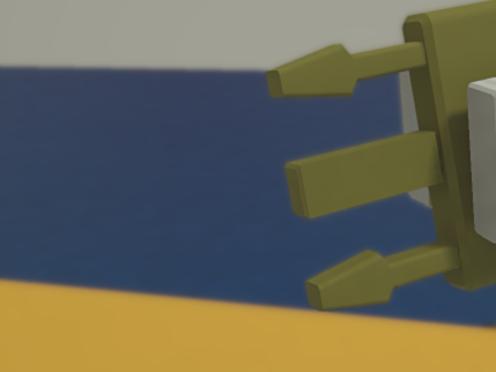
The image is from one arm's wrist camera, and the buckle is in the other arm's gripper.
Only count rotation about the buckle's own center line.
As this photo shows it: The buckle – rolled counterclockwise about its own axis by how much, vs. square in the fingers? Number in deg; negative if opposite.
11
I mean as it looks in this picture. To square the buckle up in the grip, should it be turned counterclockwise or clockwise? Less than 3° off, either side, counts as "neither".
Clockwise
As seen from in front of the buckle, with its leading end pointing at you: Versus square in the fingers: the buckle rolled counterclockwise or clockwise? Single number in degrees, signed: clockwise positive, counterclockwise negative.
-11
